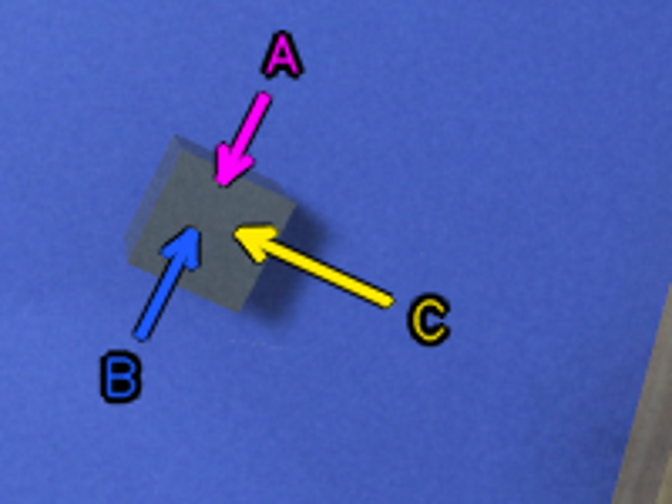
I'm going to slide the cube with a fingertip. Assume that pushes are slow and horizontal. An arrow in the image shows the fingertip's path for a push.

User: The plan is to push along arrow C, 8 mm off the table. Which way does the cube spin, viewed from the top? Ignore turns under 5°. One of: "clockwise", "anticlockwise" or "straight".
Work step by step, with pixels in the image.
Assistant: The push goes from [387, 301] to [241, 233].
In the image, it goes mostly left.
The center of mass is at [205, 220]. Projected to the push's height, it's at [202, 214].
The push's line passes through the center of mass.
Pushing left, through the center of mass, slides it with almost no turn.
Answer: straight
